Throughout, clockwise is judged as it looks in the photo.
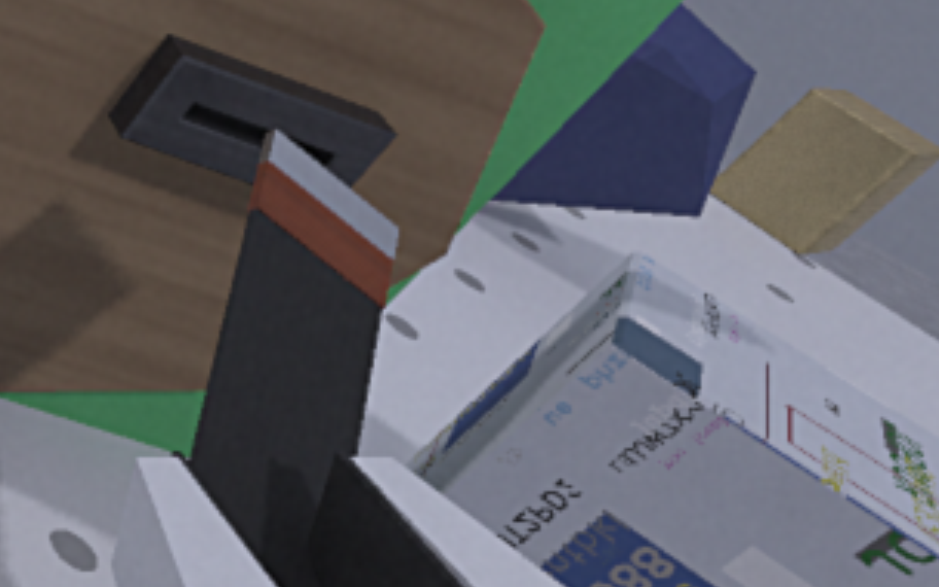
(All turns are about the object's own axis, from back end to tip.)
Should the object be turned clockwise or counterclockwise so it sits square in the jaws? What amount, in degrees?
counterclockwise, 27 degrees
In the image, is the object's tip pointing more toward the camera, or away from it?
away
